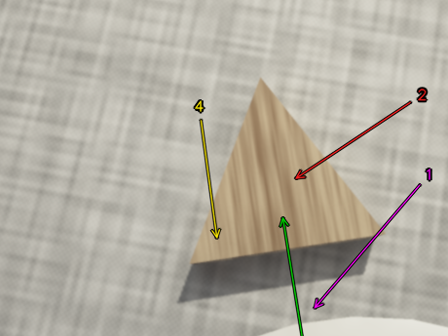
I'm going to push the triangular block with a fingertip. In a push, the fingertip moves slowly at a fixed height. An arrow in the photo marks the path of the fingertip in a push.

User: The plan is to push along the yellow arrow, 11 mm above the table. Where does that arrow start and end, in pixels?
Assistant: From (201, 120) to (216, 237)

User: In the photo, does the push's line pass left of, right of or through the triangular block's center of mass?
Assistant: Left of it

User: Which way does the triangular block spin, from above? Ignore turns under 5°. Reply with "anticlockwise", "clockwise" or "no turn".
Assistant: anticlockwise
